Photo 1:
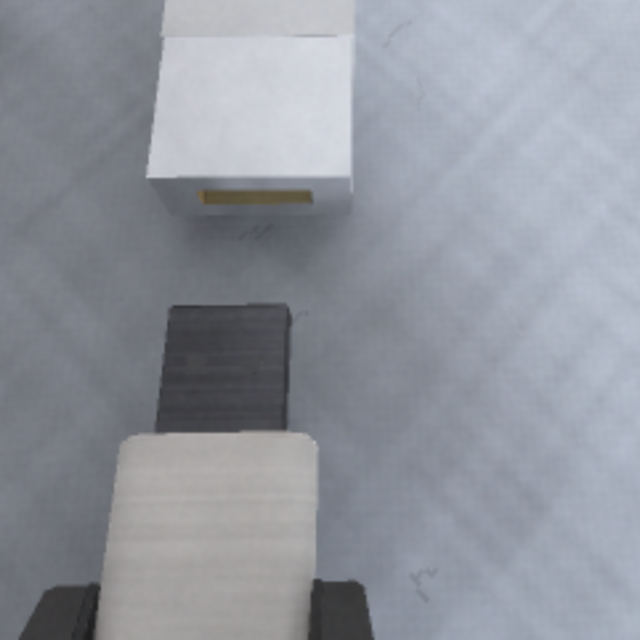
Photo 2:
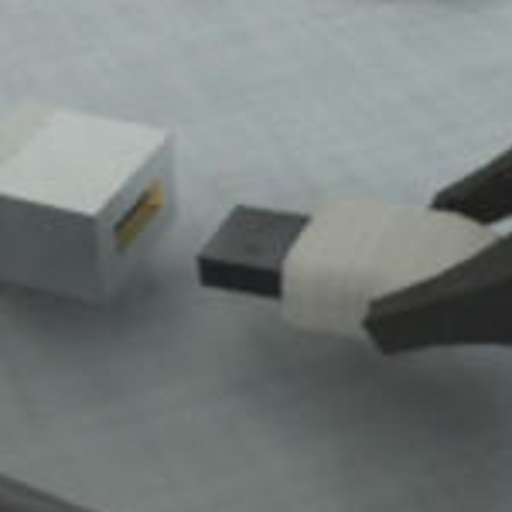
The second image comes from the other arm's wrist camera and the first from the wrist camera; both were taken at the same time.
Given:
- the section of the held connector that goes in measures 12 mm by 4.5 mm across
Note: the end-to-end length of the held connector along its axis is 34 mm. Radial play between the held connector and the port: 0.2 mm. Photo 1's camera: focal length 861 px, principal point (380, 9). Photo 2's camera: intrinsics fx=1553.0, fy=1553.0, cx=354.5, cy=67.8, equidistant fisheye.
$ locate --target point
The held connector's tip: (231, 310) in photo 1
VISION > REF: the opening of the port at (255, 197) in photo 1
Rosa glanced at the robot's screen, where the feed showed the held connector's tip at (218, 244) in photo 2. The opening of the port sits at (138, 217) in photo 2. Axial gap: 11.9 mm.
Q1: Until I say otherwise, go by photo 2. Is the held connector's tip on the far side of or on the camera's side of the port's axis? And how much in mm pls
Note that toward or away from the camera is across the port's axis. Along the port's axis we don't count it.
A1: camera's side, 1.4 mm
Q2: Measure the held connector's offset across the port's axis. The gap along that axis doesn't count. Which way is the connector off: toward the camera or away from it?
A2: Toward the camera, 1.4 mm.
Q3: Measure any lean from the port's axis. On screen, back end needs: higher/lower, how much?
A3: Lower, 2.8°
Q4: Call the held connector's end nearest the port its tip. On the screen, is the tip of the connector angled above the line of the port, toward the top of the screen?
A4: No
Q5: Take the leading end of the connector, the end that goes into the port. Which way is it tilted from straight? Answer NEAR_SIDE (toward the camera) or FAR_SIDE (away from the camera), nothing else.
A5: FAR_SIDE
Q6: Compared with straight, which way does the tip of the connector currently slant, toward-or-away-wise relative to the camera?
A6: Away from the camera
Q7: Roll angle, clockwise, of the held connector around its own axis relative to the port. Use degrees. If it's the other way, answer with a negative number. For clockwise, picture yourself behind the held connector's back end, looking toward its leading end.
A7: -1.3
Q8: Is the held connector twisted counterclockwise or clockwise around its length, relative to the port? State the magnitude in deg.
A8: counterclockwise, 1.3°
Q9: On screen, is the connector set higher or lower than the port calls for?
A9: lower
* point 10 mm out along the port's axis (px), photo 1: (250, 290)
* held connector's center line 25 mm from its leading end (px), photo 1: (208, 605)
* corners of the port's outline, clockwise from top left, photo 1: (195, 190), (311, 189), (313, 203), (202, 204)
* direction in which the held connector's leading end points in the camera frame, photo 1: [-0.02, -0.83, 0.55]
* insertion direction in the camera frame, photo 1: [-0.01, -0.86, 0.50]
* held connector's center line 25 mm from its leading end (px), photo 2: (412, 275)
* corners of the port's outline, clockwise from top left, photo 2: (158, 176), (161, 208), (117, 259), (114, 226)
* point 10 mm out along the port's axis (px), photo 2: (210, 233)
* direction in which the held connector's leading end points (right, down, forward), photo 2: [-0.94, -0.11, 0.33]
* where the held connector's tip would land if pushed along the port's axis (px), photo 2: (132, 224)
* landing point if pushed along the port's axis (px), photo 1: (239, 197)
